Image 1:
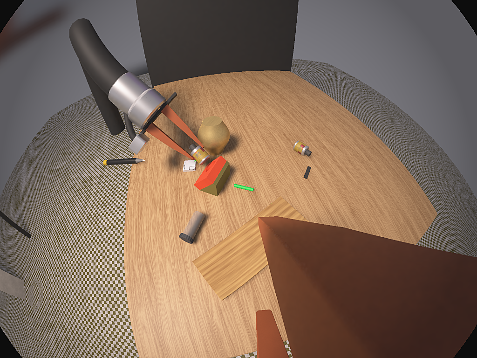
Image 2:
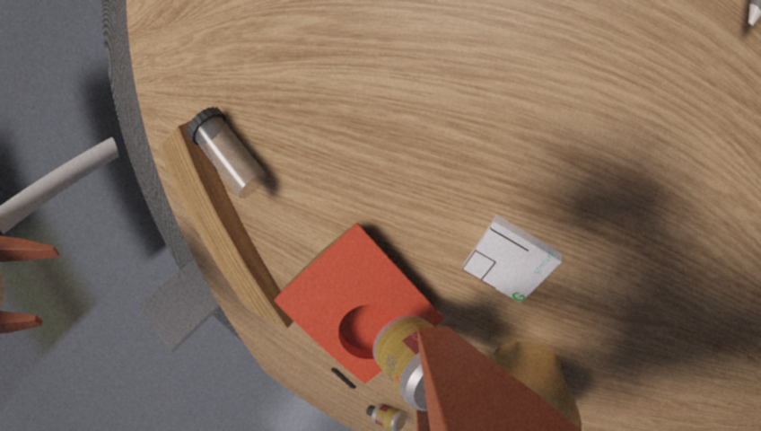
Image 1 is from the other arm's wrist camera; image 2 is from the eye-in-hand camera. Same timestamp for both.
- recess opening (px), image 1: [210, 166]
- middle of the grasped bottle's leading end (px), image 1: [205, 161]
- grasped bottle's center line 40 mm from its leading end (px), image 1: [192, 147]
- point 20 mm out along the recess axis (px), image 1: [203, 159]
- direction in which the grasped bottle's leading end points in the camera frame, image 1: [0.67, 0.74, 0.07]
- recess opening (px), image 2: [369, 333]
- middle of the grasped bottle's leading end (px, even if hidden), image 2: [401, 341]
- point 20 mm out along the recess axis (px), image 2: [372, 353]
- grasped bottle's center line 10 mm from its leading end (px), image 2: [412, 352]
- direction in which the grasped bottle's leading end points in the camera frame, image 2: [-0.40, -0.10, 0.91]
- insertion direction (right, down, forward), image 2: [-0.11, -0.04, 0.99]
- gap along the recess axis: 0.012 m
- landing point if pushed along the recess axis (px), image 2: [397, 330]
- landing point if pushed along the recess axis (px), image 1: [209, 165]
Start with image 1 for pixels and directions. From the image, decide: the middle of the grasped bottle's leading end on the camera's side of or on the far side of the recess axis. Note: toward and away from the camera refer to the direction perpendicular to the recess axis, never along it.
far side
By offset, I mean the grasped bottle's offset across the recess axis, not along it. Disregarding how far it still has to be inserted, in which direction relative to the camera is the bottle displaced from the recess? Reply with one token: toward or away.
away
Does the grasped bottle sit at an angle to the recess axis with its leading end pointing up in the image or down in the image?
down
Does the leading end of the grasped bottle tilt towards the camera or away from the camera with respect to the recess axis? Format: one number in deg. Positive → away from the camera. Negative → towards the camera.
-16.8
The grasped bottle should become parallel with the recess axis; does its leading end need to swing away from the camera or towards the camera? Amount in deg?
away, 16.8 deg
